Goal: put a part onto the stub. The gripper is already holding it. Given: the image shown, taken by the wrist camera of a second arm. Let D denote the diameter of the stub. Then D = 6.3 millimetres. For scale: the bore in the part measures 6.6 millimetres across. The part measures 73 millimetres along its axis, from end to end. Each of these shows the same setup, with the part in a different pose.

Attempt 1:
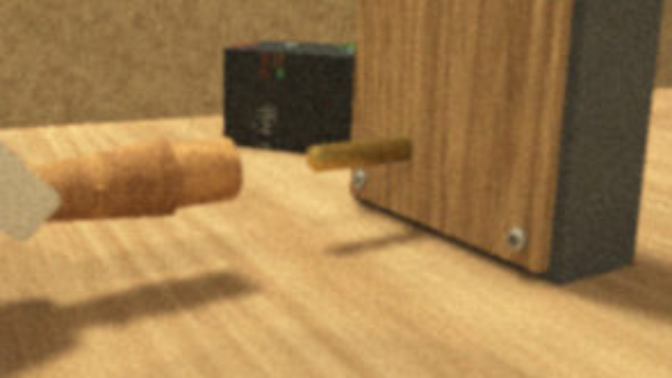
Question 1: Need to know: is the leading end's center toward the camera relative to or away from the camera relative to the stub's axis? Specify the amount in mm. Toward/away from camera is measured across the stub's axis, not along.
Toward, 4.3 mm
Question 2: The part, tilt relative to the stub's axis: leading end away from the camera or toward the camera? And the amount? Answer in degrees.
0°
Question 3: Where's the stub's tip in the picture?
(310, 160)
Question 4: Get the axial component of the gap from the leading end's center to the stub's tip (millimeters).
23.3 mm

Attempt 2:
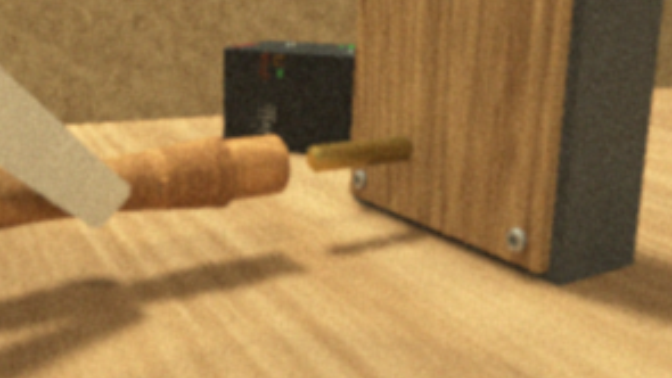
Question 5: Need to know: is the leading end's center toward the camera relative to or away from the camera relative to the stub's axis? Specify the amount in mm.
0.0 mm
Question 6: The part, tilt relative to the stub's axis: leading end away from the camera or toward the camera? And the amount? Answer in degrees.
0°
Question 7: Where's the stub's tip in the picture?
(310, 160)
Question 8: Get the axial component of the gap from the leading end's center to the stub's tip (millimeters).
9.4 mm

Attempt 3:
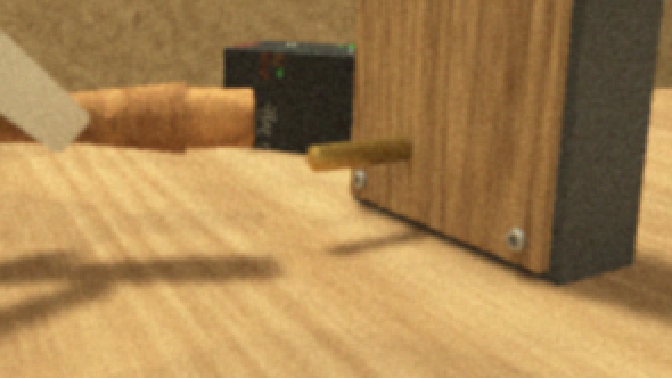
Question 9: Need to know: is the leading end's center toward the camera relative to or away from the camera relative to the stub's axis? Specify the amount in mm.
Toward, 1.1 mm
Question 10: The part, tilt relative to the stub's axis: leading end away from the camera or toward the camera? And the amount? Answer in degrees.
Toward, 23°
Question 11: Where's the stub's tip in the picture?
(310, 160)
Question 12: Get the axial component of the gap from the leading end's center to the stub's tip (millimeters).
14.9 mm
